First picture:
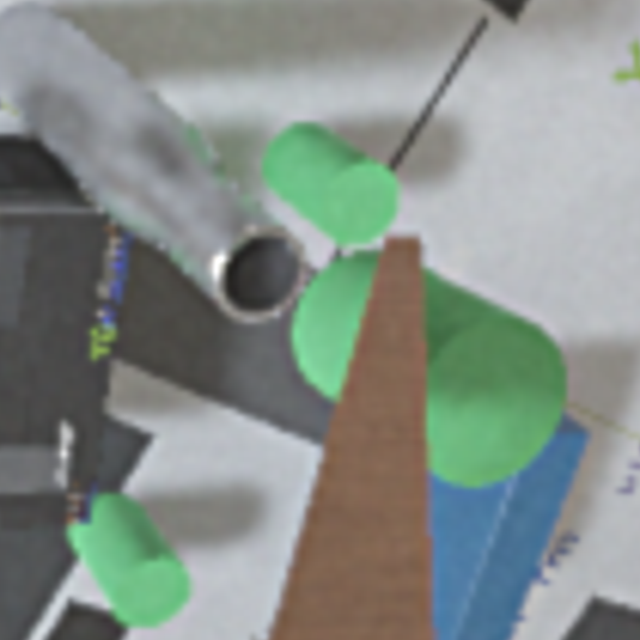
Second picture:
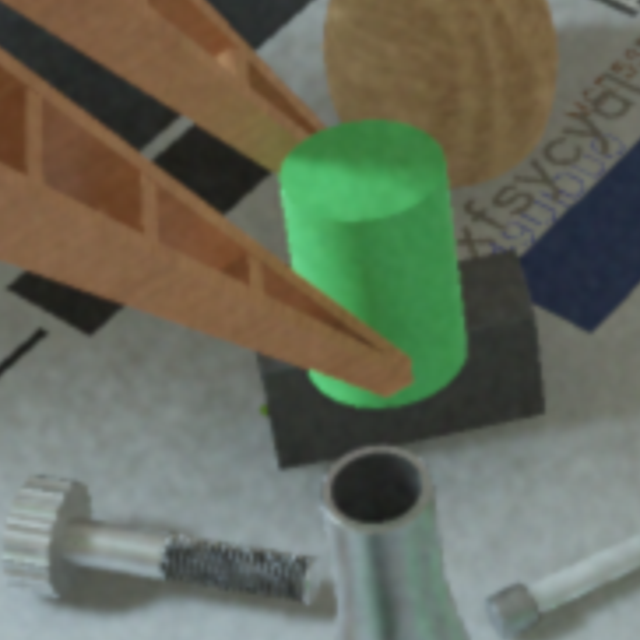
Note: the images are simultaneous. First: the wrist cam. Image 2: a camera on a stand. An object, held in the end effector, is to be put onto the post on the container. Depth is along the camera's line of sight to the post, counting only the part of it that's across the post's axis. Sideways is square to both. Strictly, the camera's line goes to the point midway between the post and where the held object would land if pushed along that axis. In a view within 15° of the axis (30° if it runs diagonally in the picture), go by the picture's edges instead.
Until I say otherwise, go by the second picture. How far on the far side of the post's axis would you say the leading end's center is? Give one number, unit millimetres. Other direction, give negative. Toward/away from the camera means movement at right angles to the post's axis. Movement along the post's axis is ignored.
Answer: 2
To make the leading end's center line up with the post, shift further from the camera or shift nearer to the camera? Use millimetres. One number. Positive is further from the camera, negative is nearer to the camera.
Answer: -2
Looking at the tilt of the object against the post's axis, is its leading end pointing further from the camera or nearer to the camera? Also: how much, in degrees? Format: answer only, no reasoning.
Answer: 7.7 degrees nearer
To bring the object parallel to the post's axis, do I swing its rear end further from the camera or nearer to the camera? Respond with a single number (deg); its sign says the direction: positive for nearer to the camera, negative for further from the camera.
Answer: 7.7
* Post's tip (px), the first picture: (261, 275)
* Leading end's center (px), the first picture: (363, 323)
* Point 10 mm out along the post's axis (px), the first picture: (295, 305)
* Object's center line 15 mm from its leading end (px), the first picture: (426, 362)
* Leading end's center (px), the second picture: (387, 355)
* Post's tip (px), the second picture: (376, 487)
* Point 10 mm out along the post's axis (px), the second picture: (368, 435)
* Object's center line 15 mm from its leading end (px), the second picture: (374, 260)
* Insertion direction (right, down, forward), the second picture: [0.04, 0.73, 0.68]
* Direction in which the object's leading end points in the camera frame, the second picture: [0.05, 0.81, 0.58]
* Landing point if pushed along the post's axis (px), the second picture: (404, 472)
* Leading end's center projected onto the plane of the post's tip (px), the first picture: (284, 254)
